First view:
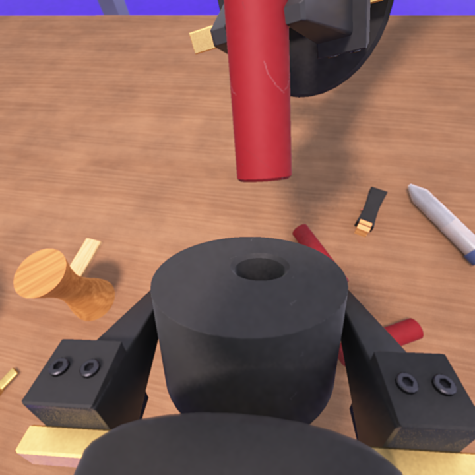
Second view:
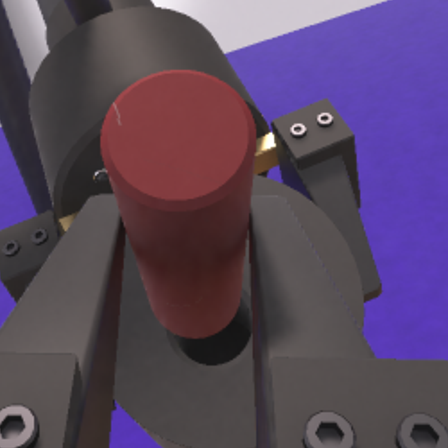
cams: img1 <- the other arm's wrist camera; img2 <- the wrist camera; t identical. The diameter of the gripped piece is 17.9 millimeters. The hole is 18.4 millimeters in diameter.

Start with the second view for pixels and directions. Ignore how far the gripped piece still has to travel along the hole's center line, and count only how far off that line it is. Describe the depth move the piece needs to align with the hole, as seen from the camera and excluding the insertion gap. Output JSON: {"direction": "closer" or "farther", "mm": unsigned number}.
{"direction": "farther", "mm": 2.6}
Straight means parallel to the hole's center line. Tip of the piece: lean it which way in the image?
Right
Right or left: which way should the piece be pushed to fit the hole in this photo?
It should be pushed to the right.
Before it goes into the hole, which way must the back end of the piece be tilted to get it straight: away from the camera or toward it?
The back end must be tilted 6° away from the camera.
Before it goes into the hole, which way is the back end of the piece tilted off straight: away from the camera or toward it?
The back end is tilted 6° toward the camera.
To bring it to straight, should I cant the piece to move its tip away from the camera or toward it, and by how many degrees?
Tip toward the camera, 6°
